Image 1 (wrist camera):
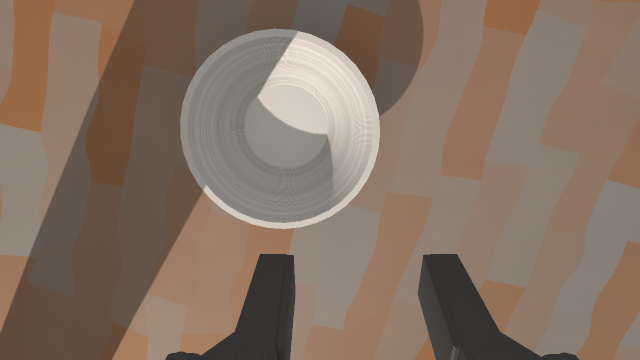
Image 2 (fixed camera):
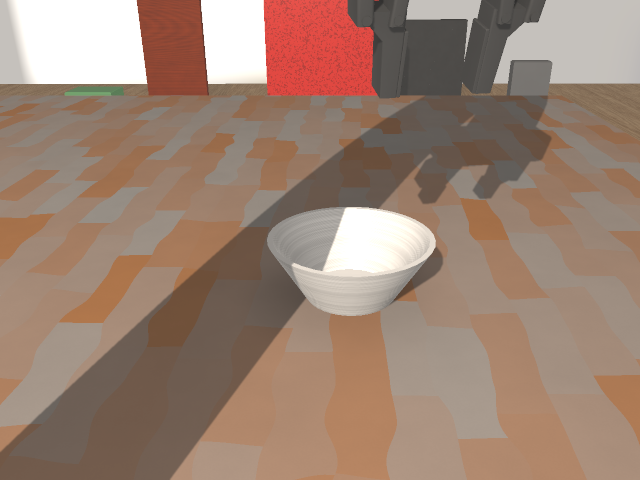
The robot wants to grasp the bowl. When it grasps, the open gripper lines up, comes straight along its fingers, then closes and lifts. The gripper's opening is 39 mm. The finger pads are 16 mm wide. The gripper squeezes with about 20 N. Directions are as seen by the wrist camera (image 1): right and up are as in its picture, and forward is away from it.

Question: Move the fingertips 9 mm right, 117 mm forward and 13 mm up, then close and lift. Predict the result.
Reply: A finger hits the bowl on the way in.

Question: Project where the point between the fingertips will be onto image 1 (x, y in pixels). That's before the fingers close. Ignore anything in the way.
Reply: [354, 207]

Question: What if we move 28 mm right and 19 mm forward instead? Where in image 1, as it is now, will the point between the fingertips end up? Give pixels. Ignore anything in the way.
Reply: [431, 261]

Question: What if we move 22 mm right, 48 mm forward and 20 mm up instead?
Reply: [398, 201]

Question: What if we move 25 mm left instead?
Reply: [276, 274]

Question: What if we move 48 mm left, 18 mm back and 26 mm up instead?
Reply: [184, 192]
